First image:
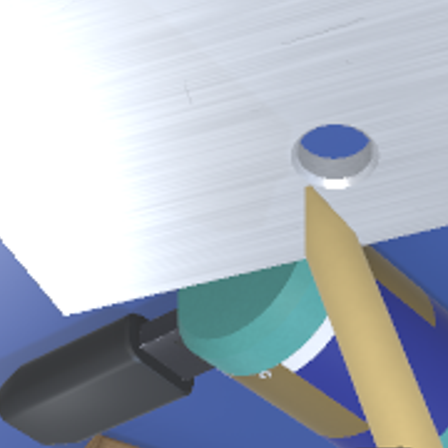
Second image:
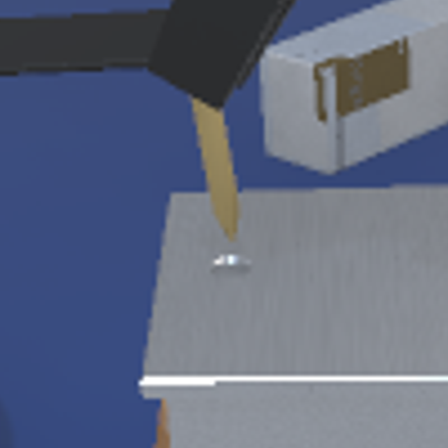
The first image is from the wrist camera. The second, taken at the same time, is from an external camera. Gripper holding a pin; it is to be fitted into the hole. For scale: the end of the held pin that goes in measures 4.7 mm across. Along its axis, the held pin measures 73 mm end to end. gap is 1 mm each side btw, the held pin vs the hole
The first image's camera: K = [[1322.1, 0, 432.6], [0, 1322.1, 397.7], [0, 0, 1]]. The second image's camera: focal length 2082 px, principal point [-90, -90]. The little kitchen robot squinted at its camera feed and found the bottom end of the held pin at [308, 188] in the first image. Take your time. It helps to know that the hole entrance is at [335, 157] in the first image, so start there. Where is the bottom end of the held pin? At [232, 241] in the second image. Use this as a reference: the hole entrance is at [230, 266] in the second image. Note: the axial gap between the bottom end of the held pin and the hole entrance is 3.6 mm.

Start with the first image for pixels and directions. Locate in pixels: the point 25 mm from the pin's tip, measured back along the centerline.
[396, 411]

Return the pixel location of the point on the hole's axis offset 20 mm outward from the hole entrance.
[340, 333]

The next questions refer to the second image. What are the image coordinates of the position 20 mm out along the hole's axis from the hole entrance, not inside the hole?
[222, 159]

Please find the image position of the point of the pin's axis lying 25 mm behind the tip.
[210, 125]

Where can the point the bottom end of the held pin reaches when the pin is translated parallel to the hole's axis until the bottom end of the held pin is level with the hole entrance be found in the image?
[234, 260]

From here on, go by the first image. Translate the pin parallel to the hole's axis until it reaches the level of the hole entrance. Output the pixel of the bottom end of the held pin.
[308, 158]

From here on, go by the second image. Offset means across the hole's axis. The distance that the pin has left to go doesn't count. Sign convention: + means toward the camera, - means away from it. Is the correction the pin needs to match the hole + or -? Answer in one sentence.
The correction is +.

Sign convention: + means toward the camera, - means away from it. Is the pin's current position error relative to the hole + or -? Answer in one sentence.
The error is -.

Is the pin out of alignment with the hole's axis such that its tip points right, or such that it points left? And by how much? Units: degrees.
Right, 5°

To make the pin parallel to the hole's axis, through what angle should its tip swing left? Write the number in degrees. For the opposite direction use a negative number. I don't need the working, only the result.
5

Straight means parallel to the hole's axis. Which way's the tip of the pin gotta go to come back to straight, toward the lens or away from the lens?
Toward

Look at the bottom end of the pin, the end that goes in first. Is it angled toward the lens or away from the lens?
away

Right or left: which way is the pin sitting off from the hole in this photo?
right

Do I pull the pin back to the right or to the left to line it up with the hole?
left

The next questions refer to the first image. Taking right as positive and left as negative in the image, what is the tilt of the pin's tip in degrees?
-15°

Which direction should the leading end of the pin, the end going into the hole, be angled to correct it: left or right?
right
